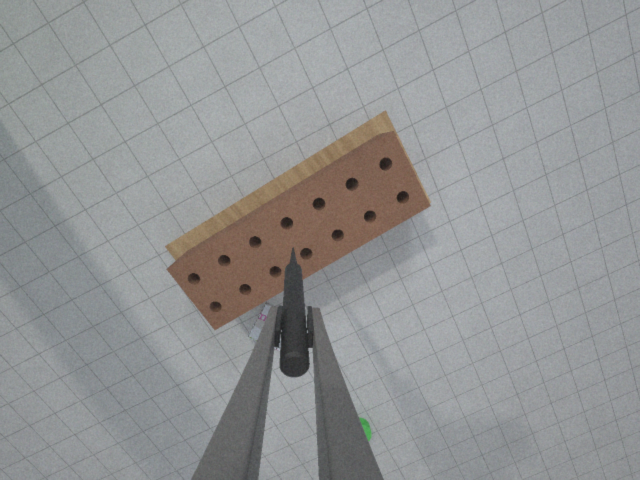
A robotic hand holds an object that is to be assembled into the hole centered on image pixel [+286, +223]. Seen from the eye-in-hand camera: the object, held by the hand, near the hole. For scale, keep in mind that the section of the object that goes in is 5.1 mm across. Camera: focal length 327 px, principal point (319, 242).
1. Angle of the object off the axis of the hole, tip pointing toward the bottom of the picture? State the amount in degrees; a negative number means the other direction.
0.0
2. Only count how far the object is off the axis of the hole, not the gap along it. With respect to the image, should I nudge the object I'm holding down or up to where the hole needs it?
up
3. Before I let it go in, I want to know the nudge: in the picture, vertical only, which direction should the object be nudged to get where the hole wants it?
Up
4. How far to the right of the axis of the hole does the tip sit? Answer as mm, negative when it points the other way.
+4.5
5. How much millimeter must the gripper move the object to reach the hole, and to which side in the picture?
4.5 mm to the left
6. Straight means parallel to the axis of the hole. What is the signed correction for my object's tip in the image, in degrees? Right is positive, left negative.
1.6°
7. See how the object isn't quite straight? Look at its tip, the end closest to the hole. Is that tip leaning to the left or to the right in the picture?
Left
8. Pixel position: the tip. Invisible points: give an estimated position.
(293, 248)
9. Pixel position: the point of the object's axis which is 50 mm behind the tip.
(293, 279)
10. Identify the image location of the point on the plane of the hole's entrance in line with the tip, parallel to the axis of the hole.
(293, 238)
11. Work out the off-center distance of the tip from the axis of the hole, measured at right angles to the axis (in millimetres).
11.2 mm
